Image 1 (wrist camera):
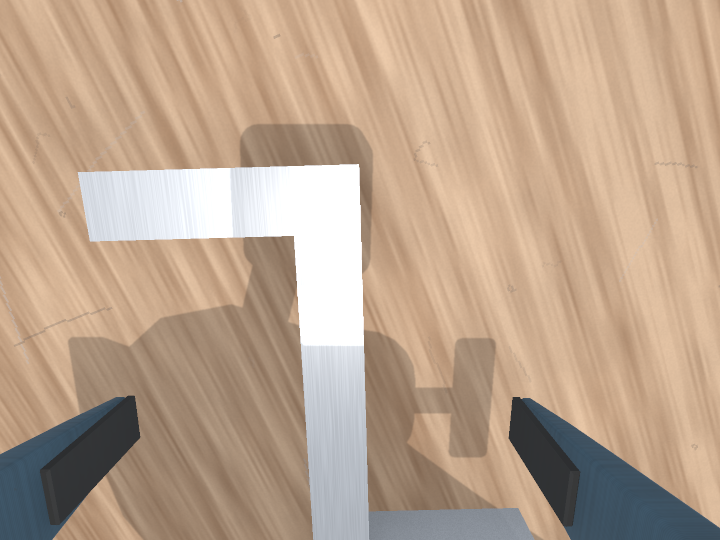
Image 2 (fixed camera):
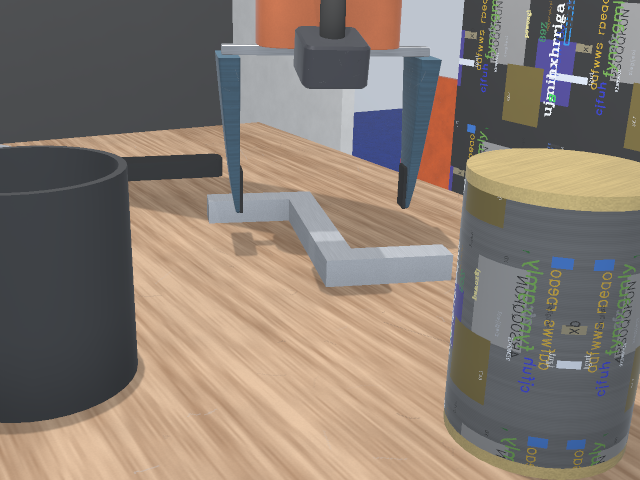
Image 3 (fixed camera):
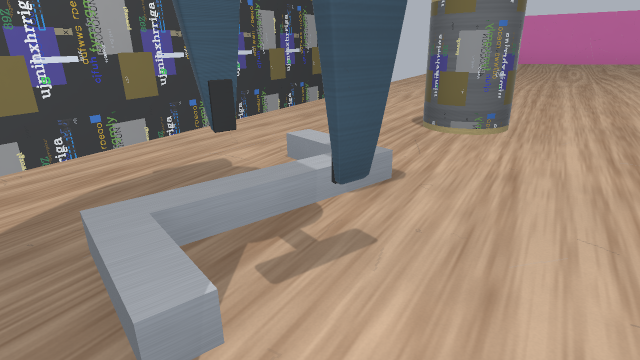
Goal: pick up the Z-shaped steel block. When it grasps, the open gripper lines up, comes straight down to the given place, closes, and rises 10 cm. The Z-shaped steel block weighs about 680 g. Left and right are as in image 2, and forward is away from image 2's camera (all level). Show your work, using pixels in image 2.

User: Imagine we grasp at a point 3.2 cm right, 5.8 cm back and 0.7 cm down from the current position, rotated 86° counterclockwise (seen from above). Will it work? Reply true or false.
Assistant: Open fingertips: (361, 222) and (391, 282)
Their height above the table: 2.0 cm
Way in: clear.
Between the pads: nothing. They close 0.3 cm short of it.
Answer: false
